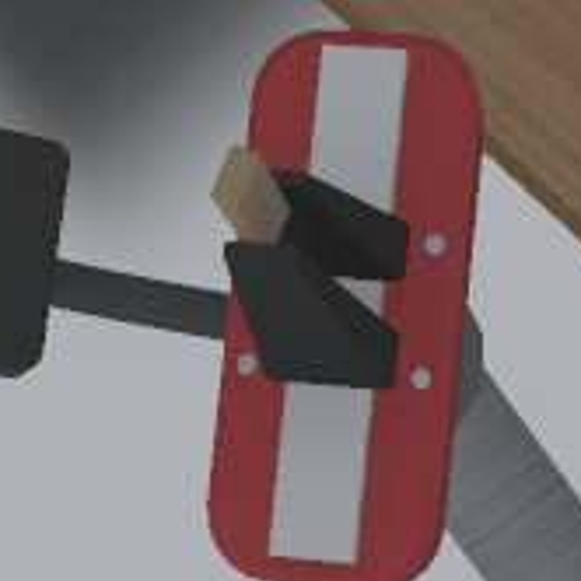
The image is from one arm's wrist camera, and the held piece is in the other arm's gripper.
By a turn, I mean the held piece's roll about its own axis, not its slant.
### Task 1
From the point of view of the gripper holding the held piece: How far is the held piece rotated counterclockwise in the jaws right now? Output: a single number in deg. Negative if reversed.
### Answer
16
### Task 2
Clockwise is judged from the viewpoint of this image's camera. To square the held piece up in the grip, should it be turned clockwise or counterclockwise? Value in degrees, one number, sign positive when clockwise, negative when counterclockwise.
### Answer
-16
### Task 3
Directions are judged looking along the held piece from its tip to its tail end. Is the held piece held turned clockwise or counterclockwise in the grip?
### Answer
clockwise
